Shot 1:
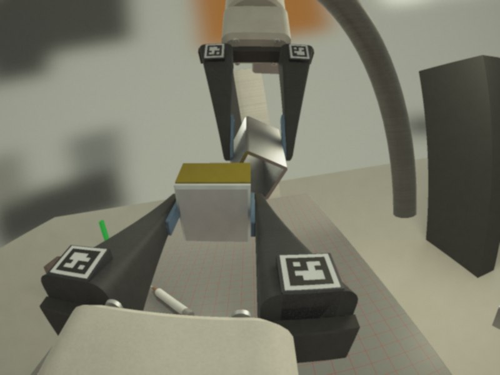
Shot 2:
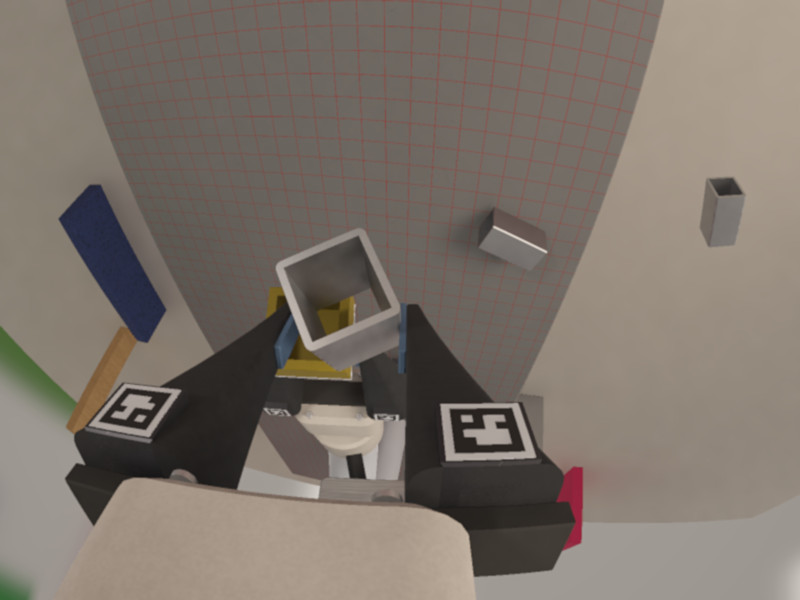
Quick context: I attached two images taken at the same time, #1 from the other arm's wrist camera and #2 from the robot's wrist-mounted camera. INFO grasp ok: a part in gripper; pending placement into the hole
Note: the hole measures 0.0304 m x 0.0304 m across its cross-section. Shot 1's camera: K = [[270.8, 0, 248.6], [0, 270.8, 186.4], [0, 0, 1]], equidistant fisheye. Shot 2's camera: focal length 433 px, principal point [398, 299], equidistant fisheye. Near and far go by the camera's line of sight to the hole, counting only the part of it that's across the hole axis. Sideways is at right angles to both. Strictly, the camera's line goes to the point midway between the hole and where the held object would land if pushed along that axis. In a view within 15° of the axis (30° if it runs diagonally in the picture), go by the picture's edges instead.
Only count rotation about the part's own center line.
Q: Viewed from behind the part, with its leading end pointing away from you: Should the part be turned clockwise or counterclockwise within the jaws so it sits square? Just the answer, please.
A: Clockwise
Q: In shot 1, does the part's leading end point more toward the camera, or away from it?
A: Toward
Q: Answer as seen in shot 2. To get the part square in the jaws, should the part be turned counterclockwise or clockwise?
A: Clockwise
